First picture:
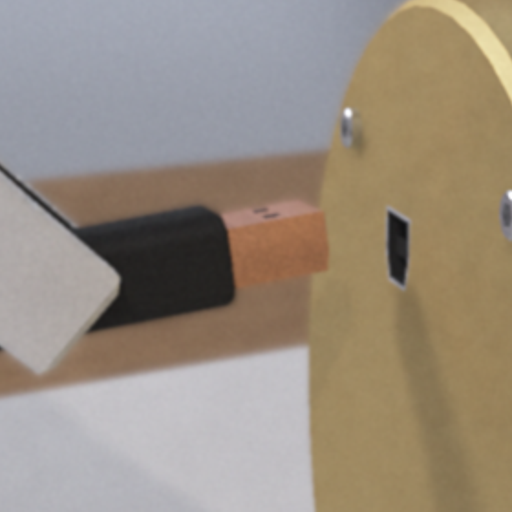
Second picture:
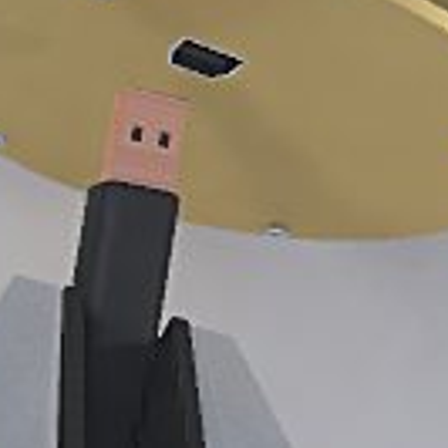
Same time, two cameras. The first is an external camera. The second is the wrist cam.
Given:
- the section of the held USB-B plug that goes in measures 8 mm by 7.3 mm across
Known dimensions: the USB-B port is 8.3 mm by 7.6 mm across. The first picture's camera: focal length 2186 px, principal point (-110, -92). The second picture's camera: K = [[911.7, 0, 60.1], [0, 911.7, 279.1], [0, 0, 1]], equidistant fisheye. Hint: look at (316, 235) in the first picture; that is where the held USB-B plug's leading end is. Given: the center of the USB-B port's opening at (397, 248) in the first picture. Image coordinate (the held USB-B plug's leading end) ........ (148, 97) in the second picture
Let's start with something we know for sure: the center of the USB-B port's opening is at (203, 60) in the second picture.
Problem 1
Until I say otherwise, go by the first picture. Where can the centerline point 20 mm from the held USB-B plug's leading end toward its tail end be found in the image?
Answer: (153, 266)
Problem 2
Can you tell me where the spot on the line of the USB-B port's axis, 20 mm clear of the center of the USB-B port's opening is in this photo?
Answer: (224, 249)
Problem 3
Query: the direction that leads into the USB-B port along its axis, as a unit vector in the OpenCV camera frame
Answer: [1.00, 0.01, 0.07]
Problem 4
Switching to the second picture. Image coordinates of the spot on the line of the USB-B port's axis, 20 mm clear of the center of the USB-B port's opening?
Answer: (173, 202)
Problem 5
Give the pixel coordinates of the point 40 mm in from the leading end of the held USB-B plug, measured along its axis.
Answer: (96, 415)
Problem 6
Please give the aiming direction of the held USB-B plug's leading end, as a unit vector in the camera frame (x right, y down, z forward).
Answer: [0.16, -0.99, 0.03]
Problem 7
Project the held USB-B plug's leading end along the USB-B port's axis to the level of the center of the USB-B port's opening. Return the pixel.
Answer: (160, 43)
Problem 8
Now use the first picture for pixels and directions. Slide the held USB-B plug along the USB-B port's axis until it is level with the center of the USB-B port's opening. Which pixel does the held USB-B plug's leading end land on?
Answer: (382, 235)
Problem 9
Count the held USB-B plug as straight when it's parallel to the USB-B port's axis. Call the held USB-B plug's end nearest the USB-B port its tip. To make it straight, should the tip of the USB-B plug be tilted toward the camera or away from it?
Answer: The tip should be tilted 5° toward the camera.
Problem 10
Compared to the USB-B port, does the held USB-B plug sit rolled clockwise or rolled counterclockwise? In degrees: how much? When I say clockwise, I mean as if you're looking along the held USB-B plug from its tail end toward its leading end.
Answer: 0°
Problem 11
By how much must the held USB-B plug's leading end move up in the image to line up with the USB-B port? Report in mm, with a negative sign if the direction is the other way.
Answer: -1.6
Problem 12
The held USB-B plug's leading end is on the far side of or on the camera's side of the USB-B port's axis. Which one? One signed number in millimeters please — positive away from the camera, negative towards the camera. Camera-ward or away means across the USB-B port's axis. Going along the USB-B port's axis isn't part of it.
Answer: 6.1
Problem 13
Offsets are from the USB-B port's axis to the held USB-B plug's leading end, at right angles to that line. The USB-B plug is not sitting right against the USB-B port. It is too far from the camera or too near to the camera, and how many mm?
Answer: Too far from the camera, by 6.1 mm.
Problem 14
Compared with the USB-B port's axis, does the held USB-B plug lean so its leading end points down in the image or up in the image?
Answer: Up
